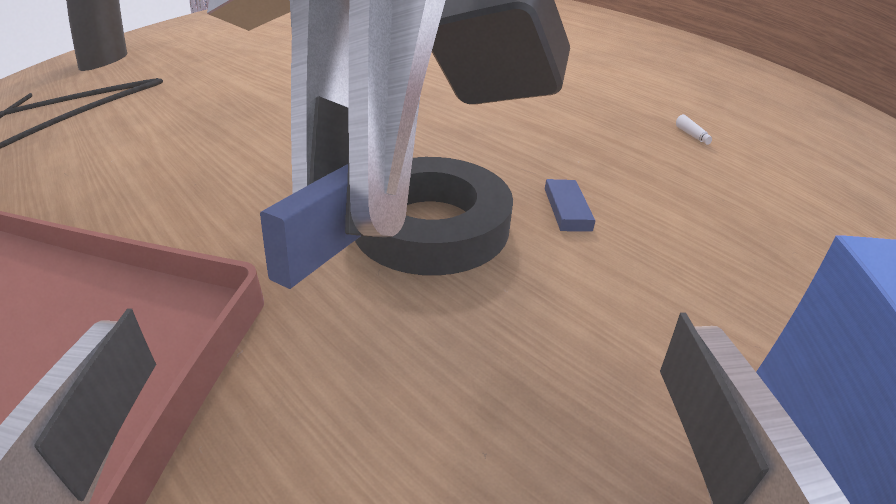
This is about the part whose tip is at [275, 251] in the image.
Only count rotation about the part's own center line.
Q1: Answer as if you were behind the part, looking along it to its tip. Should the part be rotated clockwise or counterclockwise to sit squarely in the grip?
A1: Clockwise
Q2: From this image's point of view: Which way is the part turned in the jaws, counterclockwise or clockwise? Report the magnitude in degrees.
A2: Clockwise, 19°
